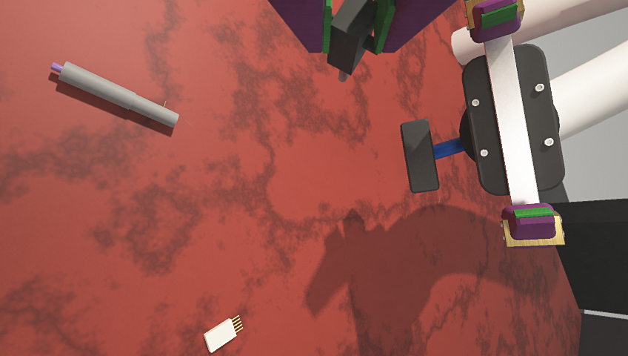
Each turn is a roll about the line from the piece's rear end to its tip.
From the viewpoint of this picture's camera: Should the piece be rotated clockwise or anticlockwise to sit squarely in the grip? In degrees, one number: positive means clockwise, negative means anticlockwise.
-30
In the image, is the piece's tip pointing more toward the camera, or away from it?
Away
